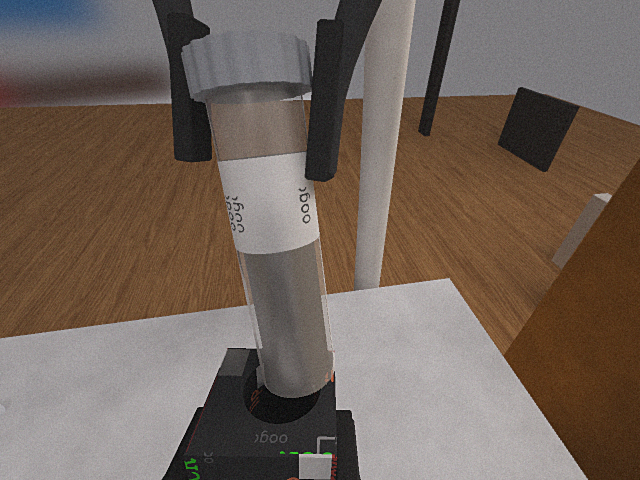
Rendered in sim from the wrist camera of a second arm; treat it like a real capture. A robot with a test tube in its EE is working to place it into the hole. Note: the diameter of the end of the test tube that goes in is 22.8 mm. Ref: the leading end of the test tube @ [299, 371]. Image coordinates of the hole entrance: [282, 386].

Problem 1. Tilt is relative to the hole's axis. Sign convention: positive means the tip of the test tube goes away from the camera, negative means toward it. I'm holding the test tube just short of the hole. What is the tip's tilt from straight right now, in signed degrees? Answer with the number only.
-7
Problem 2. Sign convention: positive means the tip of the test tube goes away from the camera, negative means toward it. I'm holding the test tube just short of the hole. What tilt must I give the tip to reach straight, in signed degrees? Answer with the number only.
7
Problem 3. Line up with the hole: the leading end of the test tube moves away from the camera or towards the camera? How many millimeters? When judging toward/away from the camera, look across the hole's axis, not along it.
3.0 mm towards
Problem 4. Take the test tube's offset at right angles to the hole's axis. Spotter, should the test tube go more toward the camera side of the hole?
Yes
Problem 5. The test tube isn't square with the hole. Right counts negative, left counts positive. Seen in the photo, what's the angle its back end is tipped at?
7°
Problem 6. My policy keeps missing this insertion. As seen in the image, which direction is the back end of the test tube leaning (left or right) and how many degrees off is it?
Left, 7 degrees
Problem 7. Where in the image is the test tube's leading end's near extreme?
[300, 396]
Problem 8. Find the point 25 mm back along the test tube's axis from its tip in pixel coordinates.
[288, 301]
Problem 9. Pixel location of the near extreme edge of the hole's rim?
[282, 423]
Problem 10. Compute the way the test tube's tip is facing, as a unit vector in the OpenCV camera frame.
[0.10, 0.95, 0.29]
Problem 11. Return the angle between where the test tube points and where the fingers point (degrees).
12
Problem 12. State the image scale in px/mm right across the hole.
3.3
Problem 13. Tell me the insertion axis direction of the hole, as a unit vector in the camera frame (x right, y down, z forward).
[-0.04, 0.92, 0.39]
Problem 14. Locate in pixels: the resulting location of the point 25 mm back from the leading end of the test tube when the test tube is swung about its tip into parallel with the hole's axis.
[299, 306]
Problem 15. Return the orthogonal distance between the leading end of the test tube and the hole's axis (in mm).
6.1
